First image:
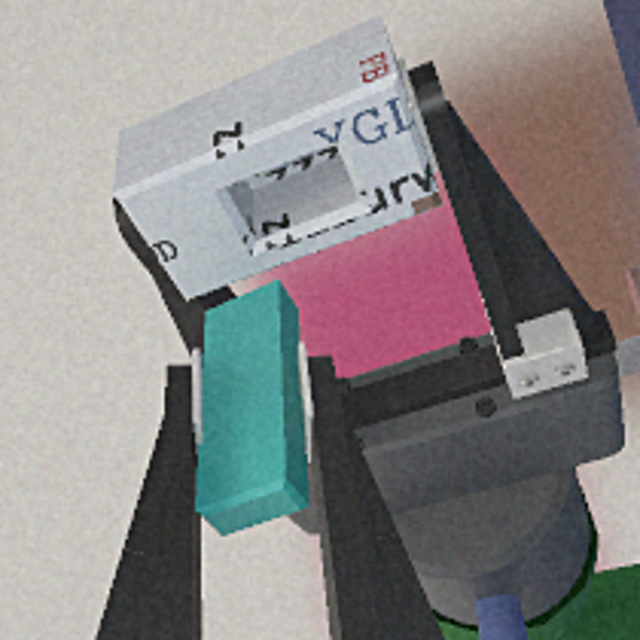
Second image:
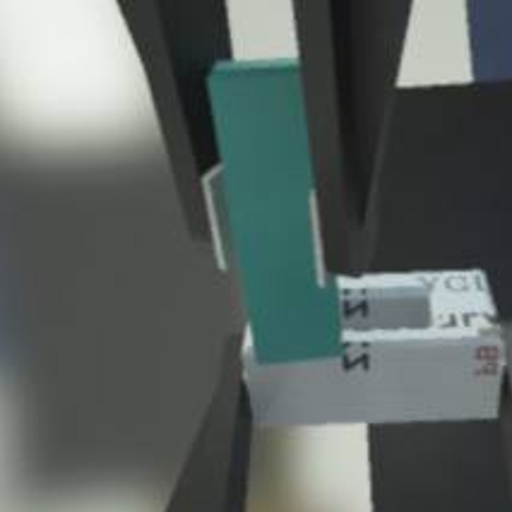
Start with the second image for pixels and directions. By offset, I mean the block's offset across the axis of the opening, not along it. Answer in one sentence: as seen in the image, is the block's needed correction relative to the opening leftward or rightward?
Its needed correction is rightward.

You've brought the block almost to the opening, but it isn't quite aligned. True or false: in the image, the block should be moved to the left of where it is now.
False

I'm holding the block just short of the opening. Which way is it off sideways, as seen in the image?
Left.

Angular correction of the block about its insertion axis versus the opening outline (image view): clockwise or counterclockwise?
clockwise

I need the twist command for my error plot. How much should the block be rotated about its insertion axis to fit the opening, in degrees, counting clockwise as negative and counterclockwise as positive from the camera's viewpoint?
-5.5°

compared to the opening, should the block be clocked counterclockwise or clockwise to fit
clockwise

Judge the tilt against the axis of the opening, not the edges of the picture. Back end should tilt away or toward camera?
toward

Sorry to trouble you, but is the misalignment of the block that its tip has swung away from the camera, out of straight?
No

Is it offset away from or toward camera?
Toward

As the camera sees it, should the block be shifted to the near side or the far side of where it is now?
the far side

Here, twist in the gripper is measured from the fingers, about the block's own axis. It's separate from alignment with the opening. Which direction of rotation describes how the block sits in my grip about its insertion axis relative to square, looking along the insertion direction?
Counterclockwise
